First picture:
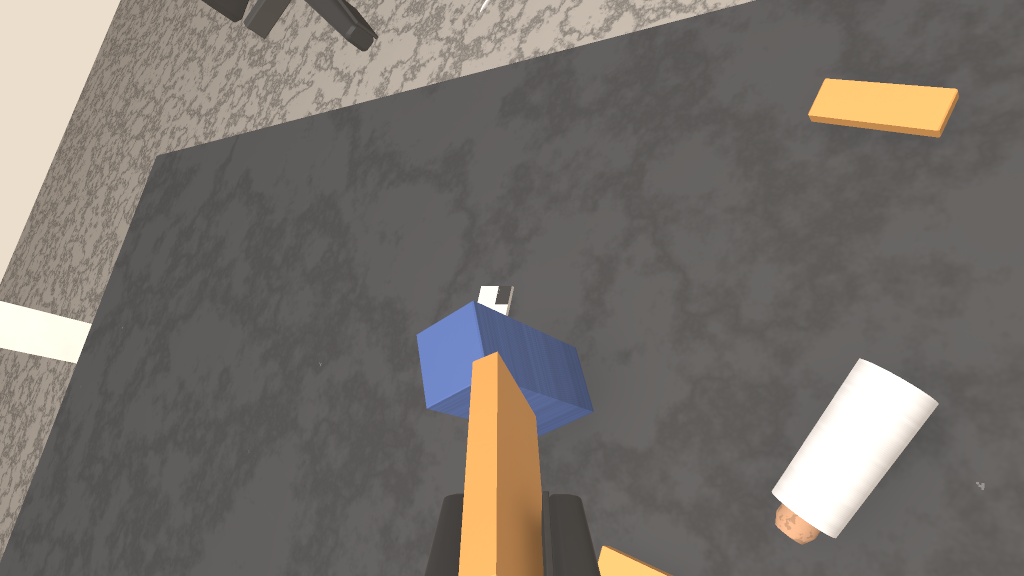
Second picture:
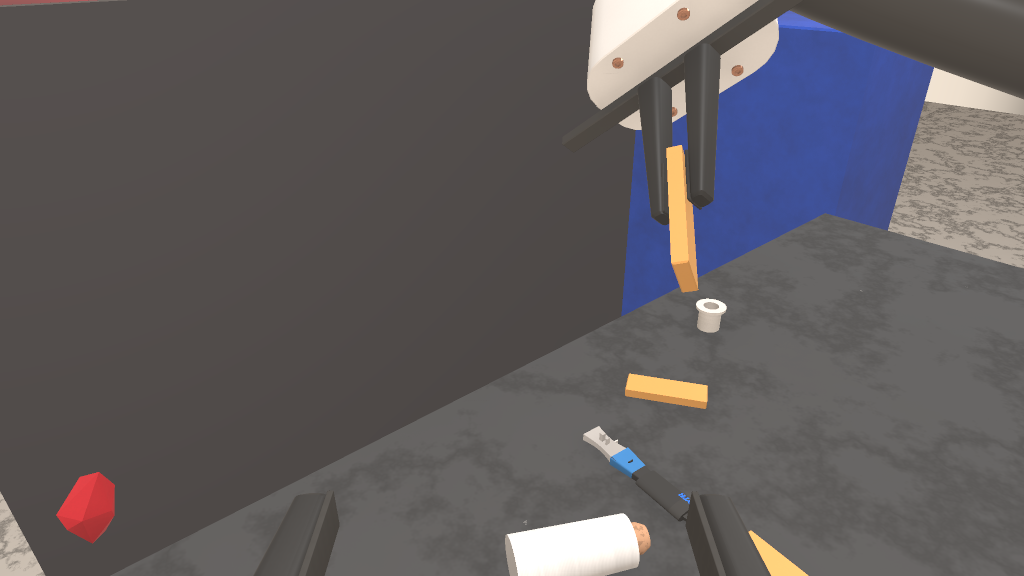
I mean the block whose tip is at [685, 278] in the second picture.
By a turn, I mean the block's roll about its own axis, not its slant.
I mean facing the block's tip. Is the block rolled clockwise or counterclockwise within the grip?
clockwise

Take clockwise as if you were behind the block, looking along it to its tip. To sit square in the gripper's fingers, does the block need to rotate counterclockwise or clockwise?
clockwise

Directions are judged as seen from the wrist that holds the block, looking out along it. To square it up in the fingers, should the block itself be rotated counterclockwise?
no

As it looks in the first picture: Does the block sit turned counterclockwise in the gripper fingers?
yes
